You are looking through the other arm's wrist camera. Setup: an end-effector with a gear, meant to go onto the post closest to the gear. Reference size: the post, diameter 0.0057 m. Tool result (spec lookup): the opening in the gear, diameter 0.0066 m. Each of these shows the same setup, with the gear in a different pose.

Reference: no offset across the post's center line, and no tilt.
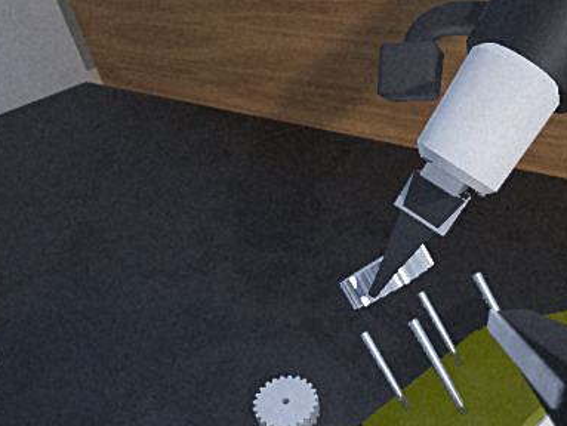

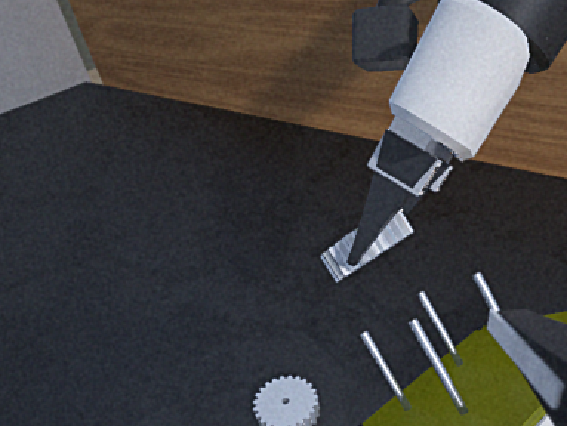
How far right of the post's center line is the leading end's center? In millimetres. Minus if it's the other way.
-1.1

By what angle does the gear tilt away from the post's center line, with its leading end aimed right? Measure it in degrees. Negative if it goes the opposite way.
3

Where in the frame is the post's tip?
x=412, y=320

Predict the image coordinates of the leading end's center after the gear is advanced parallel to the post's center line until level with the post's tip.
x=410, y=321

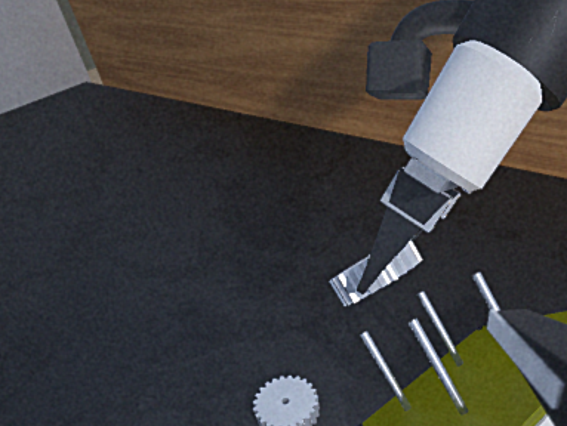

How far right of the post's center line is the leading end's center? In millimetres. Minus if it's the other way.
-4.4

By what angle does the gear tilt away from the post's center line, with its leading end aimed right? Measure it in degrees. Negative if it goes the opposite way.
1

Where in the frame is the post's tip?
x=412, y=320

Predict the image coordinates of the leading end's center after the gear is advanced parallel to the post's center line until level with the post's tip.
x=405, y=323

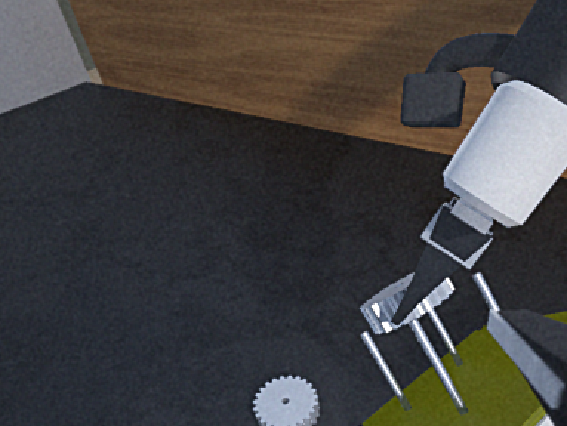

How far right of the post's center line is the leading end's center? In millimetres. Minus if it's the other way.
3.2

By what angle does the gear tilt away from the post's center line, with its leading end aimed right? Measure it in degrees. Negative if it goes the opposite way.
0

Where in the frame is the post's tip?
x=412, y=320

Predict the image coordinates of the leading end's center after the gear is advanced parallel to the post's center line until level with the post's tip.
x=417, y=318

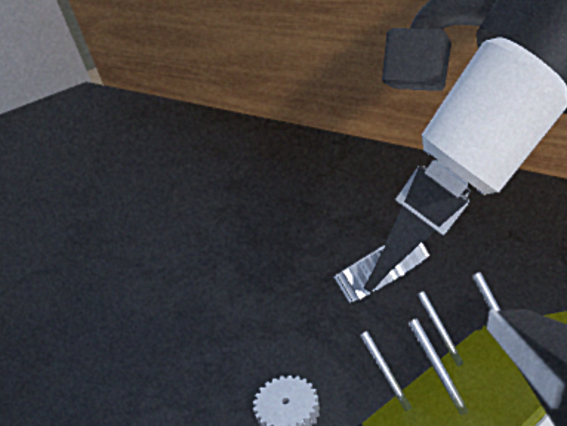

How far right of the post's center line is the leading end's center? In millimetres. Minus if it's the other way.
-0.4

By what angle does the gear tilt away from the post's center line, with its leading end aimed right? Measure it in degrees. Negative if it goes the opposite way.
1

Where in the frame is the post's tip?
x=412, y=320

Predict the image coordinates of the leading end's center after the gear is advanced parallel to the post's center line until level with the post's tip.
x=412, y=321

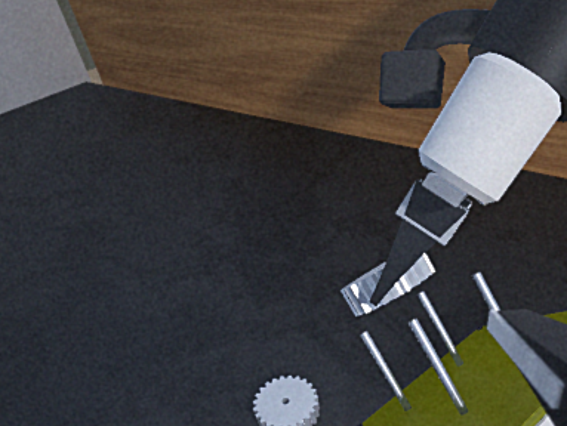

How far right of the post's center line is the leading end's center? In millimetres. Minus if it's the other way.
-1.4

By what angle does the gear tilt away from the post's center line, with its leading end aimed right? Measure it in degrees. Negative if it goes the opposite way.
0

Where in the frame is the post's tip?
x=412, y=320

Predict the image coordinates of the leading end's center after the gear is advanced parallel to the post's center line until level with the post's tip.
x=410, y=322
